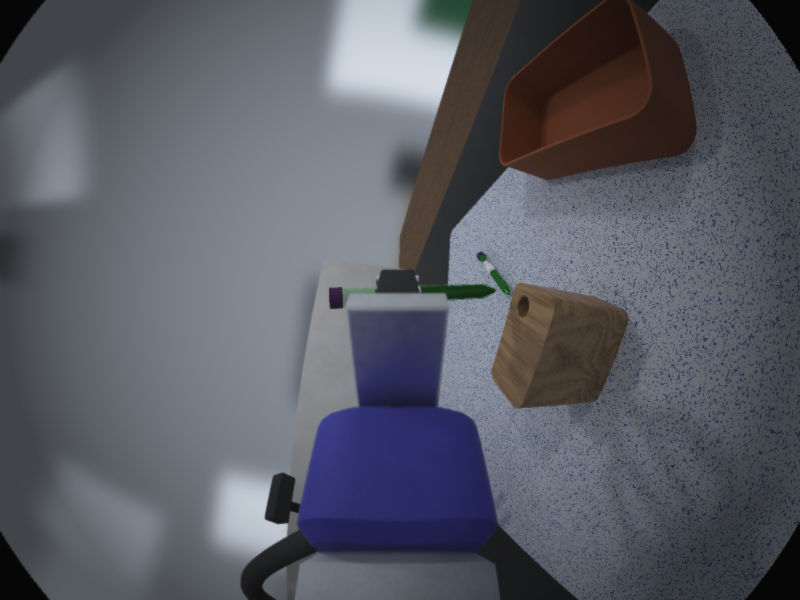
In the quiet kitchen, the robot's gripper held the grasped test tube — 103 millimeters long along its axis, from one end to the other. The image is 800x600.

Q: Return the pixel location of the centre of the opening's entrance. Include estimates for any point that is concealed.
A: (522, 306)

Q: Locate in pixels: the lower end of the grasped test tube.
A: (495, 290)

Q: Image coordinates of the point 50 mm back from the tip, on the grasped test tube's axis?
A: (420, 293)

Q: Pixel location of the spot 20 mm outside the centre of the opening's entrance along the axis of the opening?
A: (494, 303)

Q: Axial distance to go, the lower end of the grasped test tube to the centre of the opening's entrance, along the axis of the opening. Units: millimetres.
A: 11.7 mm

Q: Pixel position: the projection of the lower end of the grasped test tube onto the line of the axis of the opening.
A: (506, 304)

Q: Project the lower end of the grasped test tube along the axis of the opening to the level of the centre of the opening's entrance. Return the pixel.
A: (510, 292)

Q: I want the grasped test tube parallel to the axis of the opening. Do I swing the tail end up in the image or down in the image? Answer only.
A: Up

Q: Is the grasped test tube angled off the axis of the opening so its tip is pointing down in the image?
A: No

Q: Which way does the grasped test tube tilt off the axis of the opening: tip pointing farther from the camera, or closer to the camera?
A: Farther

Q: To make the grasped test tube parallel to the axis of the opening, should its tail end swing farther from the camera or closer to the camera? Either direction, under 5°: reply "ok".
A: ok

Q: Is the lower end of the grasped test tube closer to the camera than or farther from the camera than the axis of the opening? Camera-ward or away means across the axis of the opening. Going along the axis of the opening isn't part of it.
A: Farther

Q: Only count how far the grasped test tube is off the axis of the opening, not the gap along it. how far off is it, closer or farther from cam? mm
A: farther, 16.3 mm
